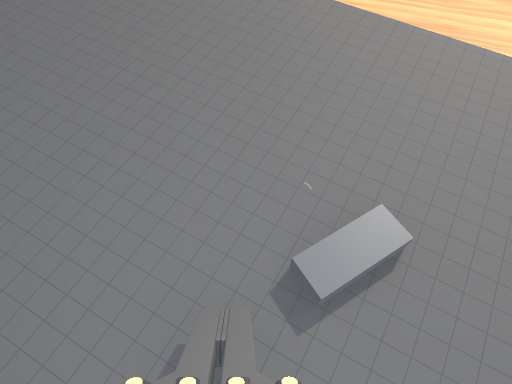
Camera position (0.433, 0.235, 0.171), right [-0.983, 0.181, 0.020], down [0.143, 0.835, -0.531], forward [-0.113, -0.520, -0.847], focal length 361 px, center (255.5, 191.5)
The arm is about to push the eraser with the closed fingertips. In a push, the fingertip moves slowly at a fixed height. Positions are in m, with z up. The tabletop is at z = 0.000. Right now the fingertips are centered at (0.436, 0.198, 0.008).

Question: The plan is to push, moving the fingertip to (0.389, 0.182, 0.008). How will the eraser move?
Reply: It slides along with almost no turn.

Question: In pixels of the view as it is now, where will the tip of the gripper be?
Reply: (318, 268)

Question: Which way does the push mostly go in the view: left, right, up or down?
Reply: right

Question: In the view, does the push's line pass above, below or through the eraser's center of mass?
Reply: Through it
